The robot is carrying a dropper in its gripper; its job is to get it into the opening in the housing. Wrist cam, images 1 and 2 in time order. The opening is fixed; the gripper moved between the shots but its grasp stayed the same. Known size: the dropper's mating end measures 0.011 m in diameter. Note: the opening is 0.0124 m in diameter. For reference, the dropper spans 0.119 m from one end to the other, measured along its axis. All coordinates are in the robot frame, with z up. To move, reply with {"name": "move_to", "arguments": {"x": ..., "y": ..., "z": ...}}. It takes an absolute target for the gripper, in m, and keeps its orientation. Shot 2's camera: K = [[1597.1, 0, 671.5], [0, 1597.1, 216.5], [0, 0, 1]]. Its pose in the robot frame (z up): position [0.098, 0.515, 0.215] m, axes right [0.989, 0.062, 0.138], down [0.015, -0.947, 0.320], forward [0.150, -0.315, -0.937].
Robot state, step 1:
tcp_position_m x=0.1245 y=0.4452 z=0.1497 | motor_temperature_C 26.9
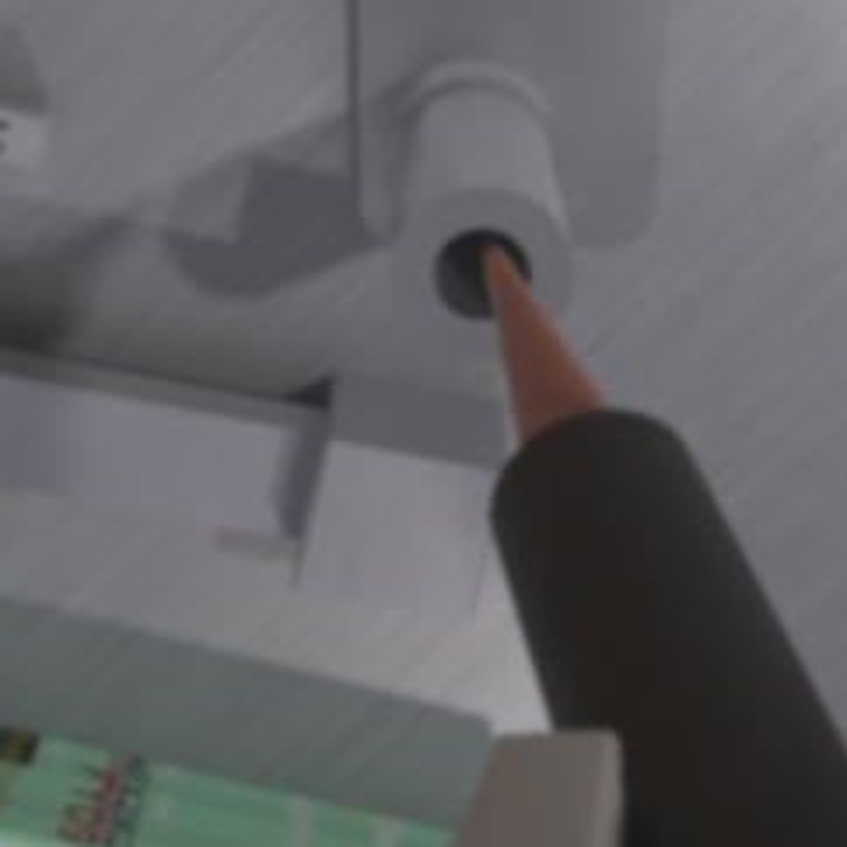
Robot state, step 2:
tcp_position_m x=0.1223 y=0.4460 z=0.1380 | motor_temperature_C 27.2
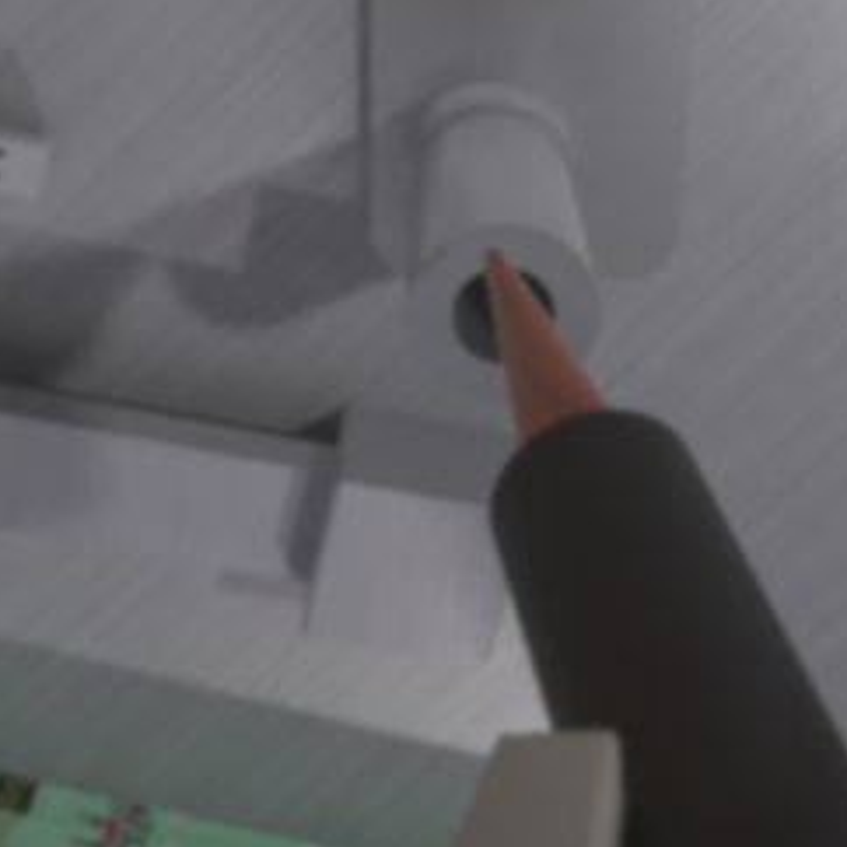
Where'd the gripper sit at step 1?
x=0.1245 y=0.4452 z=0.1497

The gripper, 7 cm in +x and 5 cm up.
{"name": "move_to", "arguments": {"x": 0.1923, "y": 0.4460, "z": 0.1880}}

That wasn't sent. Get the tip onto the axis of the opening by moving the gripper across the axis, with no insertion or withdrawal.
{"name": "move_to", "arguments": {"x": 0.1241, "y": 0.4348, "z": 0.1380}}

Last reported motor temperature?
27.2 C
